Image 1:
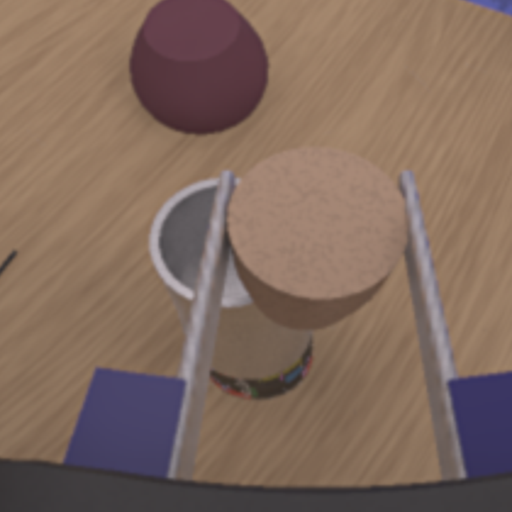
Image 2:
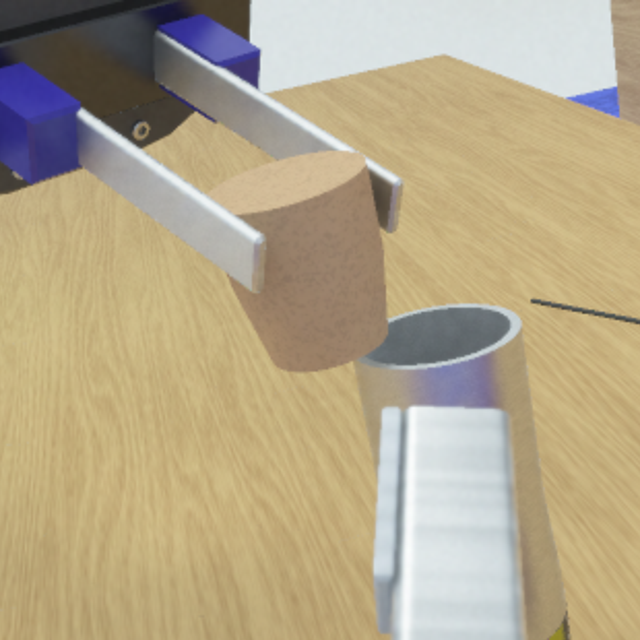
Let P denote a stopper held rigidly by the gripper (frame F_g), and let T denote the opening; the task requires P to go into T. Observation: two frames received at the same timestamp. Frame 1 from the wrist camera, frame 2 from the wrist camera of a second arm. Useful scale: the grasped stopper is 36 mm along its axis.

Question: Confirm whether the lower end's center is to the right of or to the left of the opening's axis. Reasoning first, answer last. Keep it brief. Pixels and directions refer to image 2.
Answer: Lower end at (329, 343), opening at (435, 334)
Gap along the axis ≈ 3.5 mm
Pushed straight in, it lands at (333, 359)
Its miss has a component of 105.0 px to the left
Scale that way ≈ 4.61 px/mm
Offset = 105.0 / 4.61 = 22.8 mm
Final answer: Left

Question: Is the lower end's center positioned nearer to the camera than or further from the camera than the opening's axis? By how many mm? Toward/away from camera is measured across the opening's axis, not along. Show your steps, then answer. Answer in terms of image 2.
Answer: Image 2: lower end at (329, 343), opening at (435, 334)
Image 1: lower end at (305, 281), opening at (226, 239)
Let g be the gap along the axis, d the offset away from image 2's camera, and s the offset to the right in image 2
s ≈ -22.8 mm
In image 2 it looks 1.9 mm out along the axis: 0.94 g + 0.34 d + 0.02 s = 1.9
In image 1 it looks 15.0 mm across the axis (right is positive): -0.84 d - 0.55 s = 15.0
Solving: g = 3.6 mm, d = -2.9 mm
Final answer: Nearer, 2.9 mm

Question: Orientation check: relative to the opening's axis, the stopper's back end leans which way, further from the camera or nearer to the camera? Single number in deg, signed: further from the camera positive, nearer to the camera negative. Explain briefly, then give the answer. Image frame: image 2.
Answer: If it were straight, the stopper would be seen about 70° from end-on
It's seen about 68° from end-on
Its back end leans 70 - 68 = 2° nearer to the camera, so its lower end points further from the camera
Final answer: -2

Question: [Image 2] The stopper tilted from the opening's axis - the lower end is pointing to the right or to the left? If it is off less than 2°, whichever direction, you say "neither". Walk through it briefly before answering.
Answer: Lower end at (329, 343)
30 mm back along its center line: (291, 211)
If it were straight, that would be at (301, 207)
The difference has a component of 10.1 px to the left
At about 4.91 px/mm, that's 10.1 / 4.91 = 2.1 mm
Its back end leans asin(2.1 / 30) = 4° that way, so its lower end points to the right
Final answer: Right
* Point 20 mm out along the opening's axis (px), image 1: (217, 204)
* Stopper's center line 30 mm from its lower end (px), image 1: (316, 231)
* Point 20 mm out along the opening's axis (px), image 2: (420, 246)
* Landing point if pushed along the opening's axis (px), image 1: (305, 286)

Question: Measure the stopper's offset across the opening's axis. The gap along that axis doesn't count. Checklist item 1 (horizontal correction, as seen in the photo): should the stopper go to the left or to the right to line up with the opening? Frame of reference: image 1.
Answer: Left

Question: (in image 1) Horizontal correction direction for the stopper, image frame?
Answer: left

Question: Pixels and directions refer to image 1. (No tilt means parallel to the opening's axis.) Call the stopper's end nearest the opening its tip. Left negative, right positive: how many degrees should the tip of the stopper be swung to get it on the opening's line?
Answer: 5°
